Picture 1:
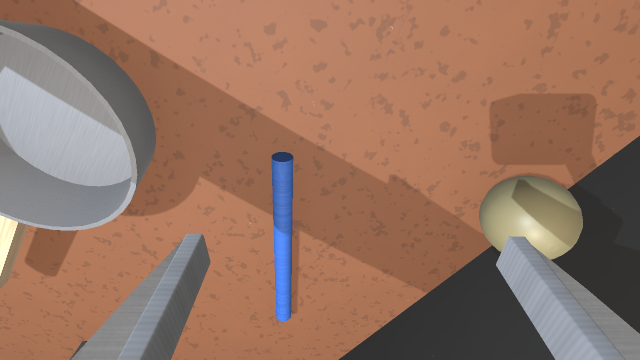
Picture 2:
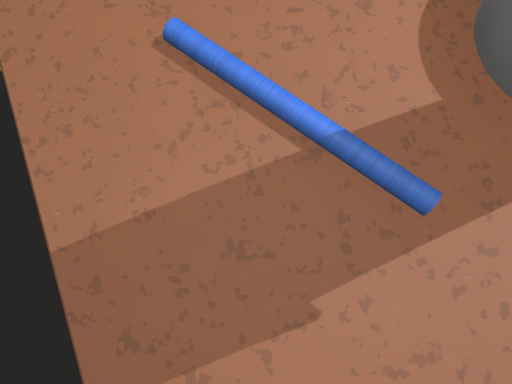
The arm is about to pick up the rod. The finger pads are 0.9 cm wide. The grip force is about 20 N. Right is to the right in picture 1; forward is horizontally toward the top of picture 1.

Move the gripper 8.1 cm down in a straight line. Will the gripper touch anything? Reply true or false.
false
